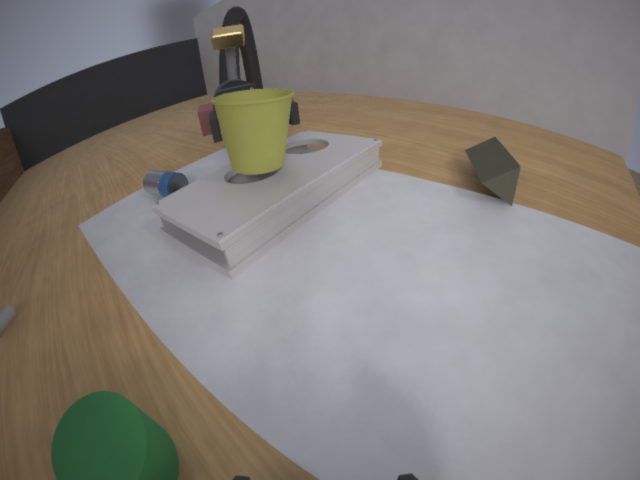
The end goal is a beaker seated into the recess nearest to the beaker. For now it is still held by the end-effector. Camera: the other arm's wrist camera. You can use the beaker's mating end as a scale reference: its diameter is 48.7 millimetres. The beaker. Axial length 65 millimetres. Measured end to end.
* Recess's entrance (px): (252, 171)
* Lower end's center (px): (257, 163)
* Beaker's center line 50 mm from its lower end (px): (253, 110)
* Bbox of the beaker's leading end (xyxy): [231, 154, 284, 174]
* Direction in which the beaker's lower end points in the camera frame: [-0.01, 0.80, 0.59]
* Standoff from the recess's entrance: 11.7 mm
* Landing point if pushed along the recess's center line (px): (260, 175)
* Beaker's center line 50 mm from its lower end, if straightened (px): (248, 111)
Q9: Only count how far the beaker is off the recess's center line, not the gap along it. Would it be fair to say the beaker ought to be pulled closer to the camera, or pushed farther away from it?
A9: pushed
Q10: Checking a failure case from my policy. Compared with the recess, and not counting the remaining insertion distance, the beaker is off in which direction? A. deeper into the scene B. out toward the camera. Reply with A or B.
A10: B
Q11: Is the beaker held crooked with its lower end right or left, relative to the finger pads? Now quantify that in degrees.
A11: Left, 5°
